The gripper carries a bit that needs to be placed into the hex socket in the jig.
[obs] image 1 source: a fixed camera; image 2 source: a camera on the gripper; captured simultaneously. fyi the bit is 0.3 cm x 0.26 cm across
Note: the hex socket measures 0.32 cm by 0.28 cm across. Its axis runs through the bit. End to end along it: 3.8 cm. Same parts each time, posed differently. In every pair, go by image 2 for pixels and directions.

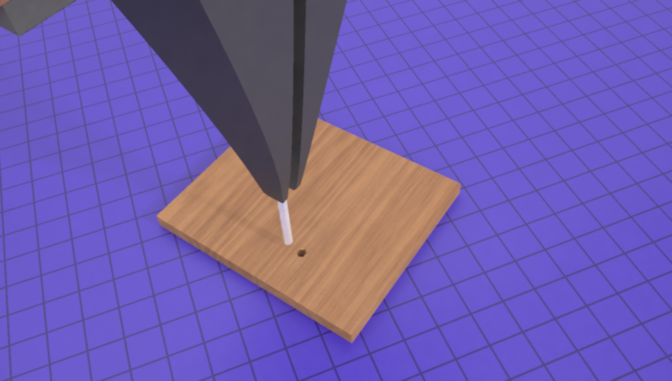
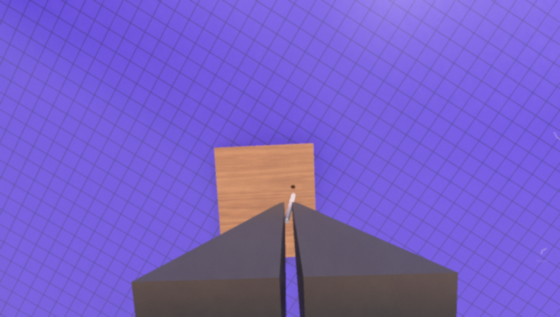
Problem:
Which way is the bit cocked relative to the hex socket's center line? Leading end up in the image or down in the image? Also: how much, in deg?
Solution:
up, 7°
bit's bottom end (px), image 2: (293, 194)

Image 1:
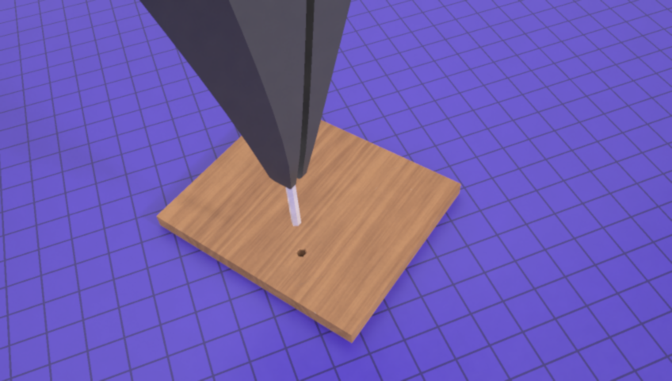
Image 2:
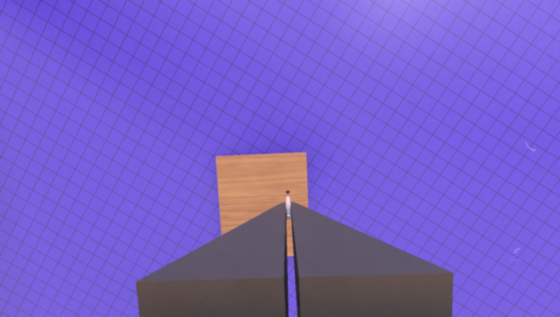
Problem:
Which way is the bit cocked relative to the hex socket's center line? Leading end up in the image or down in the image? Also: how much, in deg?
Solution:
0°
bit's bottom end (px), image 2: (287, 198)

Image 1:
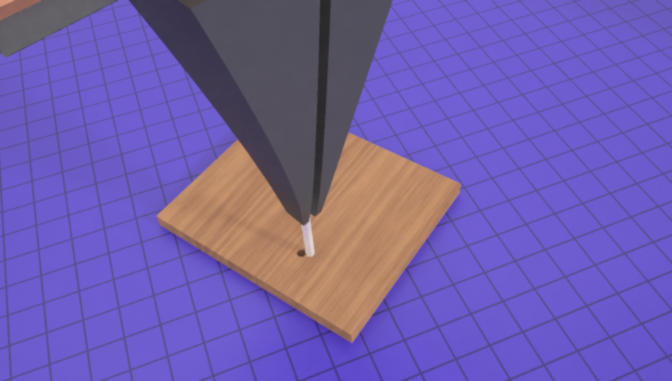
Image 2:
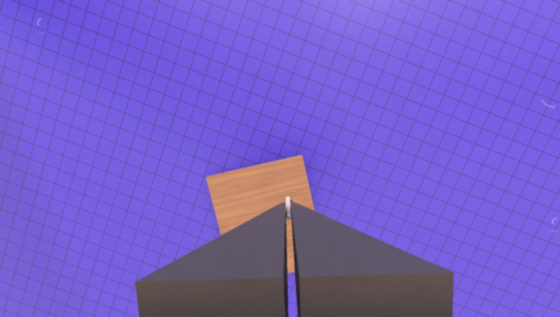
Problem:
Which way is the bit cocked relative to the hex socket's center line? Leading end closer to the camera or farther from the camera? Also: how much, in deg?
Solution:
0°
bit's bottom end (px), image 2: (287, 198)

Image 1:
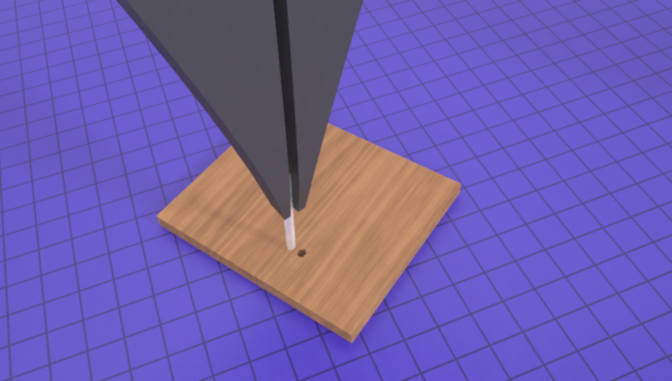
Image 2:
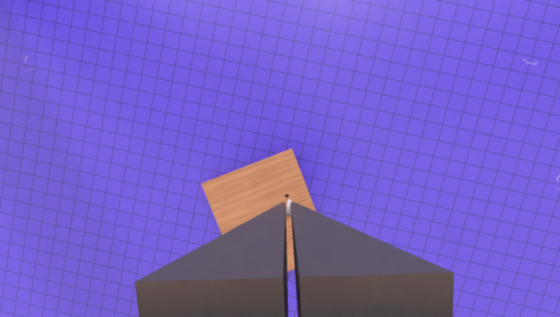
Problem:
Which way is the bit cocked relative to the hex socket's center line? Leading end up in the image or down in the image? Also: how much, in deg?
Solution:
down, 4°
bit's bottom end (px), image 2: (289, 201)
